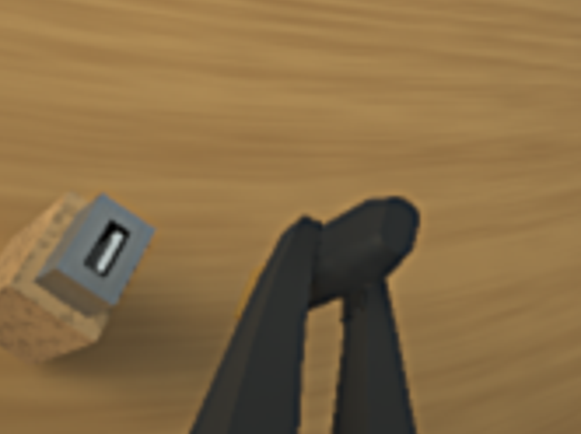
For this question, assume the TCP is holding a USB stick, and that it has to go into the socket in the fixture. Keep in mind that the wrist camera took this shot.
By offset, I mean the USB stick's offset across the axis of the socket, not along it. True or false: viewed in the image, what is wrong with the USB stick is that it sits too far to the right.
True
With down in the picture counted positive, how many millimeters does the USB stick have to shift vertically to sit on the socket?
-4.8 mm
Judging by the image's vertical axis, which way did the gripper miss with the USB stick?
Down
